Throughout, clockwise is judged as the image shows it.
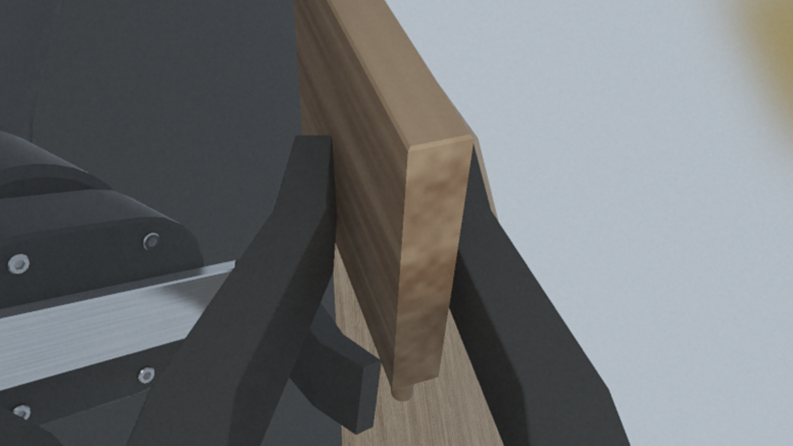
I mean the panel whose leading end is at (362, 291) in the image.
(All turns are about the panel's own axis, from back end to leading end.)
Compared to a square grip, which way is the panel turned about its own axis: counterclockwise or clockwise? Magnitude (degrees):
counterclockwise, 19.3°
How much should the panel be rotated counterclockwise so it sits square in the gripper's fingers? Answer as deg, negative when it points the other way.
-19.3
